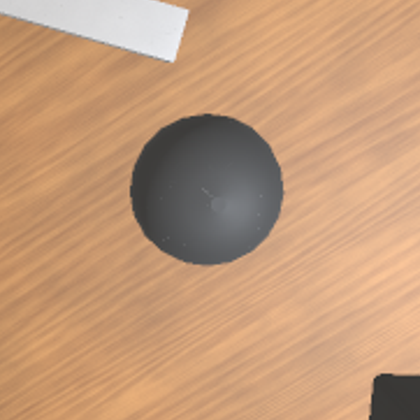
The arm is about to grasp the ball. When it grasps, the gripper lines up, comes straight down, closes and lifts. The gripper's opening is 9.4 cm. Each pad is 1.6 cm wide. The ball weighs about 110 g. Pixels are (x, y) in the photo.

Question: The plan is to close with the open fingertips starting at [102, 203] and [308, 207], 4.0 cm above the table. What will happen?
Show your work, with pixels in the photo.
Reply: Way in: clear.
The fingers overlap it by 3.0 cm from their tips.
Width at the pads: 6.8 cm
Once gripped, the pads press on it about 10° from head-on.
Weight: about 110 g
Center of mass: [205, 189], 0.7 cm horizontally from the middle of where it's gripped
The pads can hold that.
Answer: It's held firmly, and lifts cleanly.
